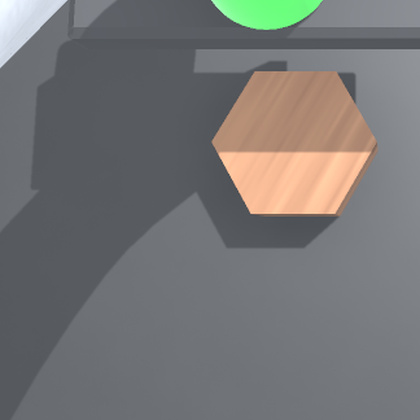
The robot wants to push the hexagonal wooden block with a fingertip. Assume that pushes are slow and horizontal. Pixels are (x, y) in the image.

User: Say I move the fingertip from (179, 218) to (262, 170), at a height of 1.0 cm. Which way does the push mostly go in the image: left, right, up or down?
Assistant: right

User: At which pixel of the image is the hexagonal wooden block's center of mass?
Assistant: (298, 146)

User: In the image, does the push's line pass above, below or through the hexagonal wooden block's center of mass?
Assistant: Through it

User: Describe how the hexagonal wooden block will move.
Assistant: It slides along with almost no turn.
